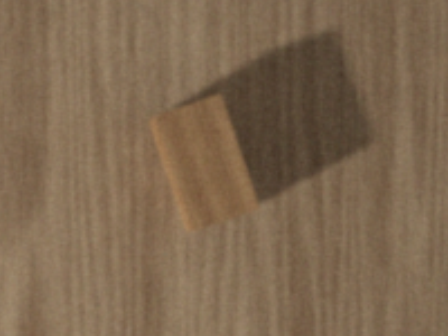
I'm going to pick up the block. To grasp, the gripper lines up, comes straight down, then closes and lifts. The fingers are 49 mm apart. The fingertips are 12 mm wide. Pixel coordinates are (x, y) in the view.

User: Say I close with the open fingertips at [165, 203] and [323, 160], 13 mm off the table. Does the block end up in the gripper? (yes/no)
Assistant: yes
